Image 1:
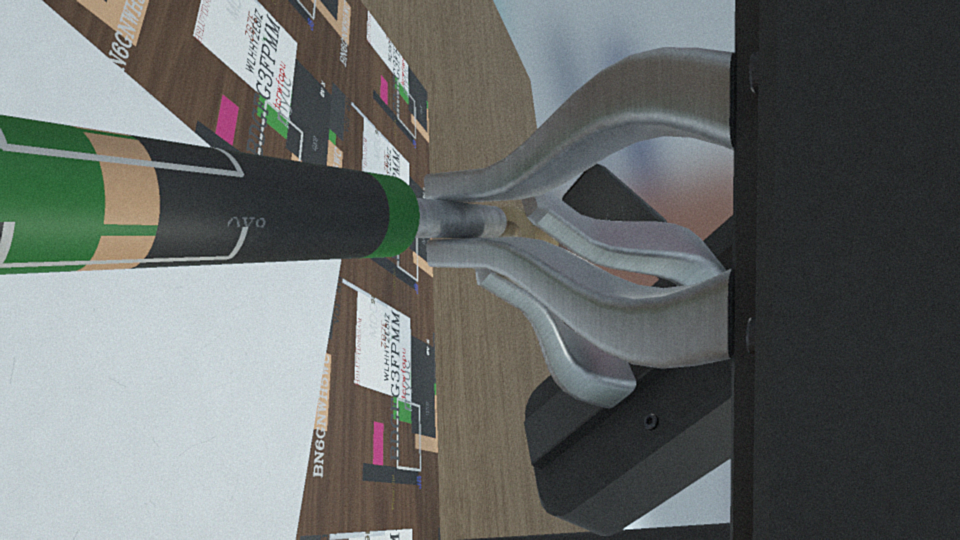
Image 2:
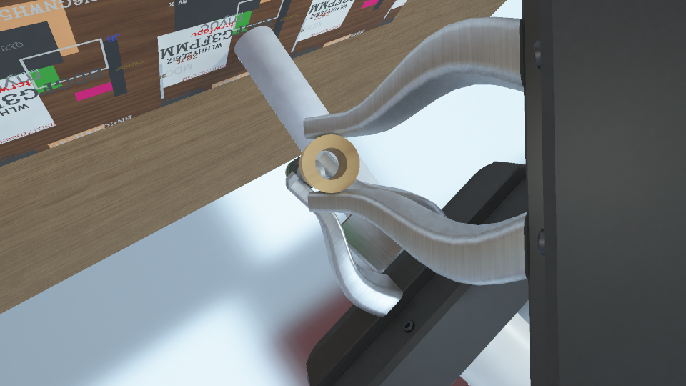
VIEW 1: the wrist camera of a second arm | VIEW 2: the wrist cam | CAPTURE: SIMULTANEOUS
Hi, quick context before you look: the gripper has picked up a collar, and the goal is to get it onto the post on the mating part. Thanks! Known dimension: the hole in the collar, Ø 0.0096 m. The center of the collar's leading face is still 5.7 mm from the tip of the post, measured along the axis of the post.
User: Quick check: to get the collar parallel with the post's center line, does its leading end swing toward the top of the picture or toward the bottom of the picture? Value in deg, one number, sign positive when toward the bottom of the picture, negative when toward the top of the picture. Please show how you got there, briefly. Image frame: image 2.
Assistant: Leading end at (324, 164)
10 mm back along its center line: (328, 164)
If it were straight, that would be at (328, 164)
The difference has a component of 0.0 px toward the bottom of the picture
At about 3.18 px/mm, that's 0.0 / 3.18 = 0.0 mm
Its back end leans asin(0.0 / 10) = 0° that way
=> 0

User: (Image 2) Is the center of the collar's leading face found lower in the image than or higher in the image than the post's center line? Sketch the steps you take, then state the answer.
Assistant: Leading end at (324, 164), post at (314, 173)
Gap along the axis ≈ 5.7 mm
Pushed straight on, it lands at (322, 165)
Its miss has a component of 7.9 px toward the top of the picture
Scale that way ≈ 2.82 px/mm
Offset = 7.9 / 2.82 = 2.8 mm
=> Higher
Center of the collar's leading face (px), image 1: (506, 238)
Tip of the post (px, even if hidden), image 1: (495, 222)
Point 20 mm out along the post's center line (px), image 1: (527, 224)
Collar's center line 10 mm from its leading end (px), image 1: (522, 238)
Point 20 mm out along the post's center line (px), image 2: (320, 173)
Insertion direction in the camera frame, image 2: [-0.16, -0.05, 0.98]
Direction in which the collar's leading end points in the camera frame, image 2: [-0.16, -0.05, 0.98]
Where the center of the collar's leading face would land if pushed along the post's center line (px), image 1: (496, 238)

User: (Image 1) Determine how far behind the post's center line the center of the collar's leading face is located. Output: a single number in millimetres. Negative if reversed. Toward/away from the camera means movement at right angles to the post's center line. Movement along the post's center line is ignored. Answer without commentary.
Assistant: -0.5
